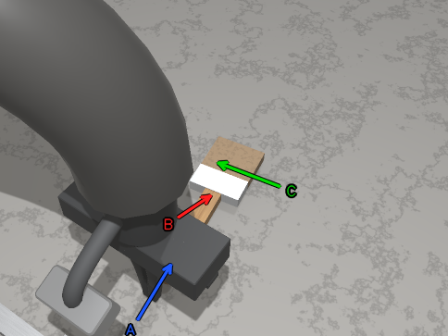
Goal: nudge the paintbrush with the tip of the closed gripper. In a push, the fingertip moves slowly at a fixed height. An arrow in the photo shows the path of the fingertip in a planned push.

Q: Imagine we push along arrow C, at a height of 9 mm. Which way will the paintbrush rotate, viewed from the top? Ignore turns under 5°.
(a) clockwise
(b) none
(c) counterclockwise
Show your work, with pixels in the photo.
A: The push goes from [279, 186] to [218, 163].
In the photo, it goes mostly left.
The center of mass is at [214, 192].
The push's line passes above the center of mass.
Pushing left, above the center of mass, turns it counterclockwise.
Answer: c
